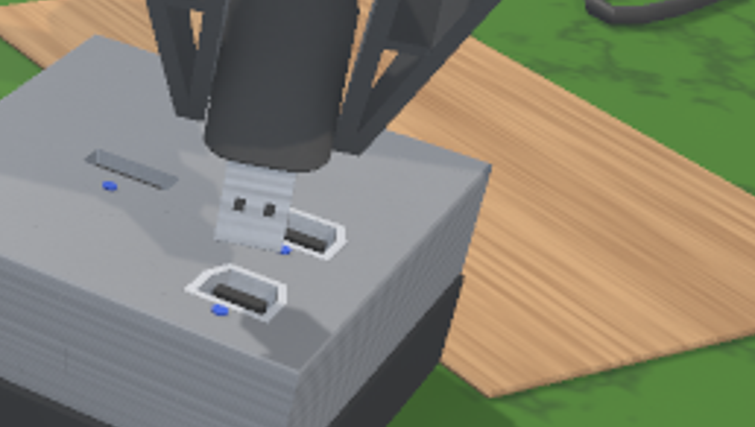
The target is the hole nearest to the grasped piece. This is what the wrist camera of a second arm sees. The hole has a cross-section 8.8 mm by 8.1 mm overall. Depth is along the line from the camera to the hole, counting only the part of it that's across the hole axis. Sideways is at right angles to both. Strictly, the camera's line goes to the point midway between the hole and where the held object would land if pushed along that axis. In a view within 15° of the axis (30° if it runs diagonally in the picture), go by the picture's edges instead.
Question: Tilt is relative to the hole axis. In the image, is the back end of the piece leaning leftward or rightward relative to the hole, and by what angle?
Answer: Leftward, 2°
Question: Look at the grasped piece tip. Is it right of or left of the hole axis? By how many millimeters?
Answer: left, 0.5 mm
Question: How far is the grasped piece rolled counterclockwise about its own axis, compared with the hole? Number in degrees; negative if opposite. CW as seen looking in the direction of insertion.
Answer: 16
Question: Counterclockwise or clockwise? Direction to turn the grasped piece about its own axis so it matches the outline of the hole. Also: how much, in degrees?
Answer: clockwise, 16 degrees
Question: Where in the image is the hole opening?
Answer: (241, 290)
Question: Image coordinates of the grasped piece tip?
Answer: (250, 233)
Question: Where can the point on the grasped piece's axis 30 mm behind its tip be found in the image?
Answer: (290, 15)
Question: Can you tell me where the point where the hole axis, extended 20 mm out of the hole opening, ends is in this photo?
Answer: (274, 151)
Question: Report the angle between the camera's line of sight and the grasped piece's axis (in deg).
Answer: 61 degrees
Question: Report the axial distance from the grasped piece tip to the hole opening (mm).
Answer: 7.8 mm
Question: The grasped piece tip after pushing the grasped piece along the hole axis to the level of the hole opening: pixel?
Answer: (237, 286)
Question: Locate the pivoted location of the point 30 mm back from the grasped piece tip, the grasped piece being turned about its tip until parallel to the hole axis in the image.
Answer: (301, 17)
